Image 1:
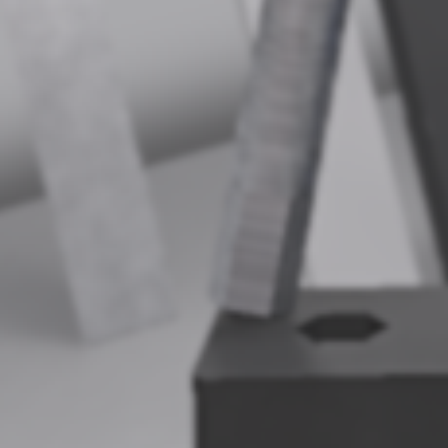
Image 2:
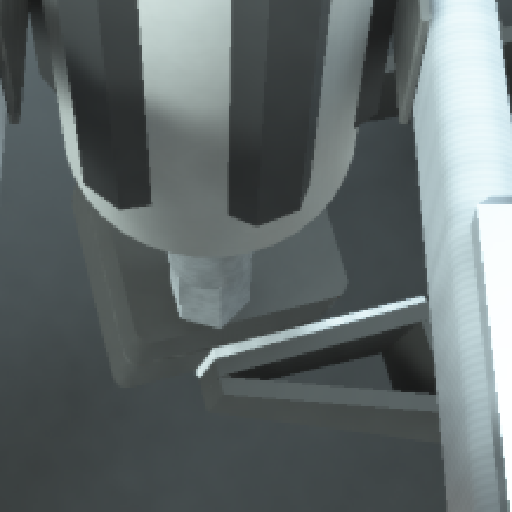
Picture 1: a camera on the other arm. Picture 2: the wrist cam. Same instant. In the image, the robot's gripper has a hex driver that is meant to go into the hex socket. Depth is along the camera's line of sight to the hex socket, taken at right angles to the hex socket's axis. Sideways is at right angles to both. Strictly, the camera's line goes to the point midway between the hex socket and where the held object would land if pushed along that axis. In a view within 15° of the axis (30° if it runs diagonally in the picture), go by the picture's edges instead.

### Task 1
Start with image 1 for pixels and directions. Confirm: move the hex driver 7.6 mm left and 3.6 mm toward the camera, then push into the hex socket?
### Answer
No. That move goes the wrong way. Swing the hex driver's back end 11° left and 5° toward the camera, pivoting on its tip. Shift the hex driver 7.6 mm right and 3.6 mm toward the camera. Then guide it straight in.
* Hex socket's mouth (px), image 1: [342, 327]
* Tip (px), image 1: [250, 308]
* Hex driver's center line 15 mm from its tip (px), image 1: [283, 128]
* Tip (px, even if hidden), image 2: [209, 292]
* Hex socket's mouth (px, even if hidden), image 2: [216, 206]
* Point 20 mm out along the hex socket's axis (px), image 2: [250, 140]
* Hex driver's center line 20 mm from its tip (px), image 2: [209, 198]
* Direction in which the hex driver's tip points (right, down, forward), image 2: [0.00, 0.60, 0.80]
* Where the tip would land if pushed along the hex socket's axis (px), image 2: [208, 294]
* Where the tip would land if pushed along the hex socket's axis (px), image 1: [250, 317]
